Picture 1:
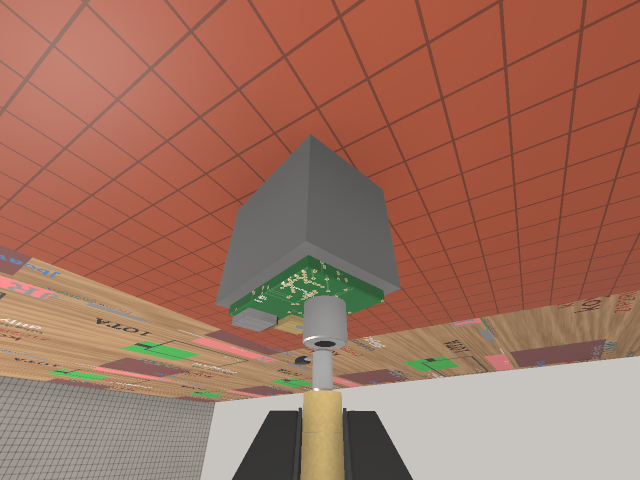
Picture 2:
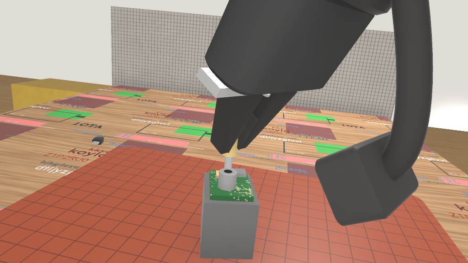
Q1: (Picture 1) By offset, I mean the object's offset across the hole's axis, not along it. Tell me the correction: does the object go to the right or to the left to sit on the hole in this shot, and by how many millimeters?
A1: To the right, 0.7 millimeters
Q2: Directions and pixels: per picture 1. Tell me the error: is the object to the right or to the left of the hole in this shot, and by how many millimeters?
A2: To the left, 0.7 millimeters
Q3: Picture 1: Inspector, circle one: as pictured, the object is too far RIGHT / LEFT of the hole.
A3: Left
